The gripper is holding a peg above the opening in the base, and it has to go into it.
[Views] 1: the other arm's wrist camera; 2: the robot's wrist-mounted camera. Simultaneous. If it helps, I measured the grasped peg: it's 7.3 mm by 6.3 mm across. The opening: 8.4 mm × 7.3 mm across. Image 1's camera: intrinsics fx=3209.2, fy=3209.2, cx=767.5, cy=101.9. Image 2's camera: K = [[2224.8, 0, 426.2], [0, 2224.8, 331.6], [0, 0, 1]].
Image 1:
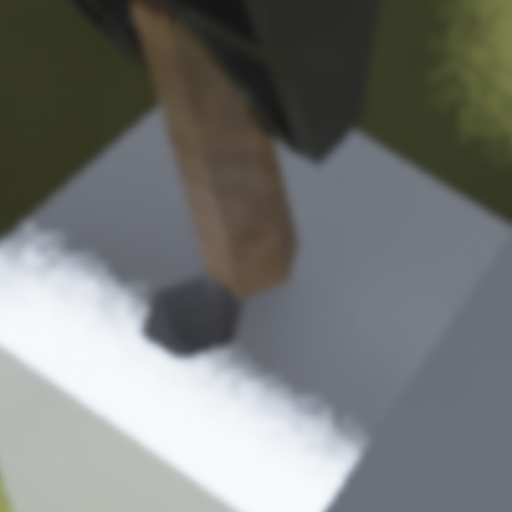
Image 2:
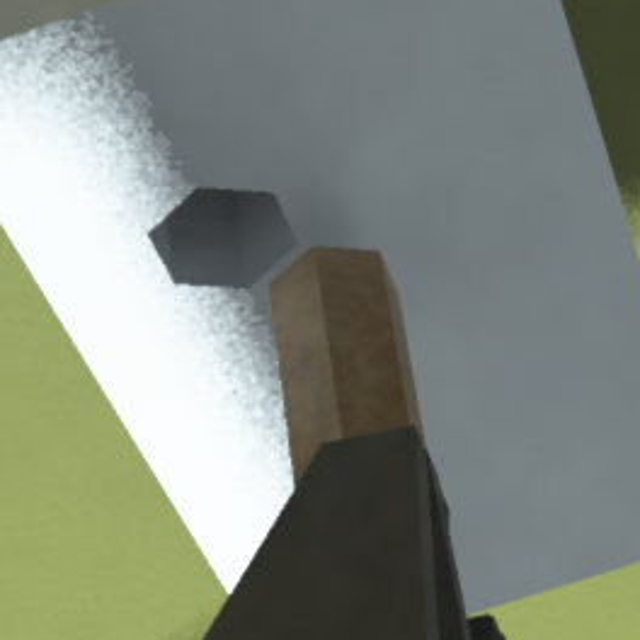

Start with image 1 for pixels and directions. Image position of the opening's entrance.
x=192, y=318

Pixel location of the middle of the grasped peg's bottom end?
x=254, y=261

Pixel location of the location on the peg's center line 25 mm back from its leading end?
x=199, y=53

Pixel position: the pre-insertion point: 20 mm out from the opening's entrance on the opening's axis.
x=147, y=149

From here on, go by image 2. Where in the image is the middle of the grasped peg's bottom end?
x=333, y=284

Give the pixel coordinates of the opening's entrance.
x=223, y=239

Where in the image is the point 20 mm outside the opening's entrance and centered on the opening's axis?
x=266, y=521

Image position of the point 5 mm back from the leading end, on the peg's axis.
x=343, y=353

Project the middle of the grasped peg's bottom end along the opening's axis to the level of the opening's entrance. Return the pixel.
x=324, y=239

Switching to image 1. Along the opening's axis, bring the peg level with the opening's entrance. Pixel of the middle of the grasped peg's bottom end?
x=261, y=290

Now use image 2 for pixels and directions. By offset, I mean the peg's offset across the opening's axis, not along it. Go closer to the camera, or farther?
Closer.

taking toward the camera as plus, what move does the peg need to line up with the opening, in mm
+1.3 mm

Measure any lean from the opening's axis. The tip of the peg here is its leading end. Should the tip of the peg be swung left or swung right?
It should be swung left.

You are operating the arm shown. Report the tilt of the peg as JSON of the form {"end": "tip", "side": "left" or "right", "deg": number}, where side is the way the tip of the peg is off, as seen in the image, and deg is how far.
{"end": "tip", "side": "right", "deg": 2}

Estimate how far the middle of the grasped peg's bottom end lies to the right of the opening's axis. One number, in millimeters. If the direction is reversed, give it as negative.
5.5

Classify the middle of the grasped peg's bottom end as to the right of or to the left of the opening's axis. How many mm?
Right, 5.5 mm
